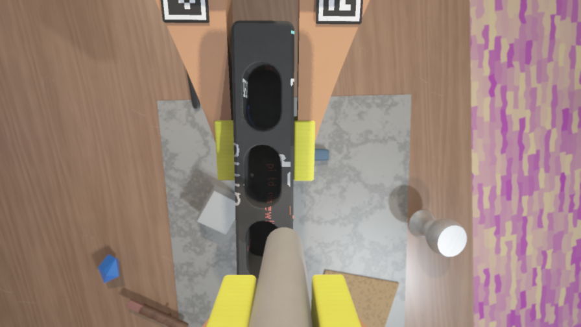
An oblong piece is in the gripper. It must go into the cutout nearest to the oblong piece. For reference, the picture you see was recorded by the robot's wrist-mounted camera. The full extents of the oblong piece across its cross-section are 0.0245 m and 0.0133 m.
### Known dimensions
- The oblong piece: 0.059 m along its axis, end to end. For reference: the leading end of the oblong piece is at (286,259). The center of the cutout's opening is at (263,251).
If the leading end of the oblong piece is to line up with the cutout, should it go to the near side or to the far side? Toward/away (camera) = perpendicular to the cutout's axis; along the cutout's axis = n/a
Far side
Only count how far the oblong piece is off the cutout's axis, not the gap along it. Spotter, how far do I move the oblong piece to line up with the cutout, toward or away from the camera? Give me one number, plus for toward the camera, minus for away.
-3.7 mm
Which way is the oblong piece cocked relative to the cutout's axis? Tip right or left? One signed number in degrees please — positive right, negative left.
1
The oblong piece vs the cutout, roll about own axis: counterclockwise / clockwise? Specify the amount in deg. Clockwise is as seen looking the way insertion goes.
Counterclockwise, 10 deg
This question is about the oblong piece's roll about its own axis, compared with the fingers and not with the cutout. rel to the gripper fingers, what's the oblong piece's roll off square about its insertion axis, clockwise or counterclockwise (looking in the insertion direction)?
counterclockwise
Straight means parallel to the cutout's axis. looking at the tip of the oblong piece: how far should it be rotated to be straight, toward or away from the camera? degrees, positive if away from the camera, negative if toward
-2°
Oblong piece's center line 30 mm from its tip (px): (285,305)
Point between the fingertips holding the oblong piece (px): (284,298)
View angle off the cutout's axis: 25 deg
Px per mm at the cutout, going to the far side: 2.3
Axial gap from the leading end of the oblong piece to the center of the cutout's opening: 12.9 mm
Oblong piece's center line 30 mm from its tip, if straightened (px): (286,308)
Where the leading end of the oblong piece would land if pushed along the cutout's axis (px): (286,244)
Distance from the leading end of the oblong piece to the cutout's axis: 10.0 mm
